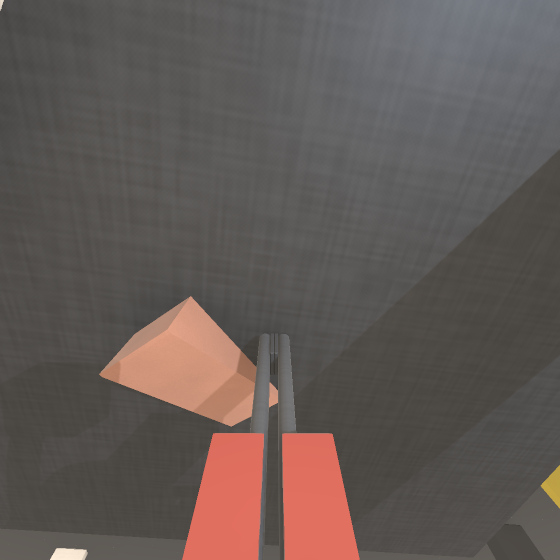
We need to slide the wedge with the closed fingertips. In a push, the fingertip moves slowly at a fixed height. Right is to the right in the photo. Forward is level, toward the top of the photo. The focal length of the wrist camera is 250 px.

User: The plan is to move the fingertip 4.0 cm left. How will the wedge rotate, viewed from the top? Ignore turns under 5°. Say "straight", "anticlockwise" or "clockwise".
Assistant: anticlockwise

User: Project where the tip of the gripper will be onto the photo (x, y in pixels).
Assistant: [203, 344]

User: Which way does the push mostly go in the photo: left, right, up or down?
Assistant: left

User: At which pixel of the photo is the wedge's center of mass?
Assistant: [195, 366]
